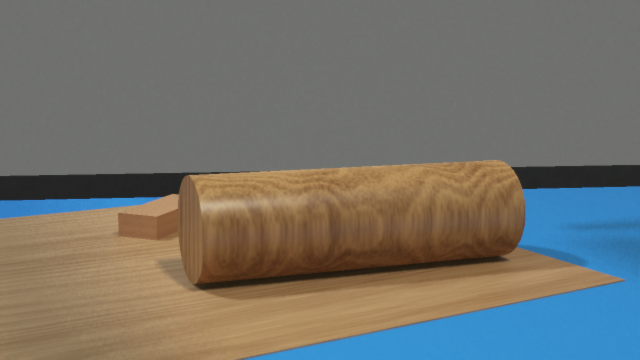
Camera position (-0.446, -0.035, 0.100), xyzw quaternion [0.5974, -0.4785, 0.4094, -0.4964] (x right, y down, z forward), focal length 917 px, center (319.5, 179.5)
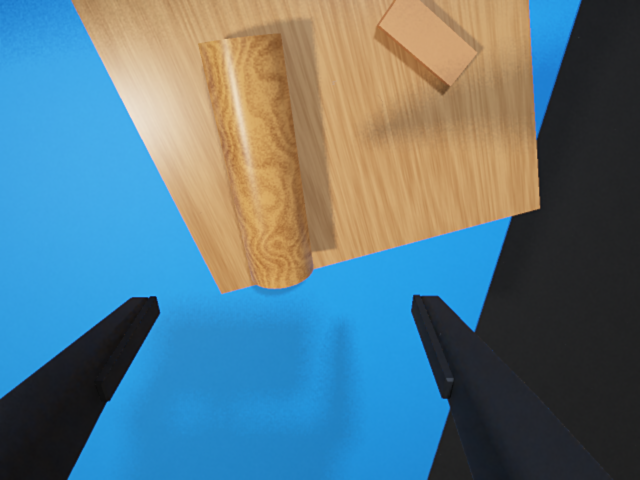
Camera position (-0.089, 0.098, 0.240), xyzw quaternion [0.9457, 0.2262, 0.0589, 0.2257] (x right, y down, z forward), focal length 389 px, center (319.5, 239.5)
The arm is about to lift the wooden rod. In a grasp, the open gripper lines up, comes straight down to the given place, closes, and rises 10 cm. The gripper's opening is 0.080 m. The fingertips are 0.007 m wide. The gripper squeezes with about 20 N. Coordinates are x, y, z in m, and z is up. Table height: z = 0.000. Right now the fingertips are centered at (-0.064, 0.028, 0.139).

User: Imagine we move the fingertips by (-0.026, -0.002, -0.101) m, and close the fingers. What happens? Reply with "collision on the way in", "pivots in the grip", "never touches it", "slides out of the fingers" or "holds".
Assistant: slides out of the fingers

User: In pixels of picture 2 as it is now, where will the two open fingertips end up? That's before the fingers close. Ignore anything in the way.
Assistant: (177, 176) and (327, 176)

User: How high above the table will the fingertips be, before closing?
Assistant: 0.038 m
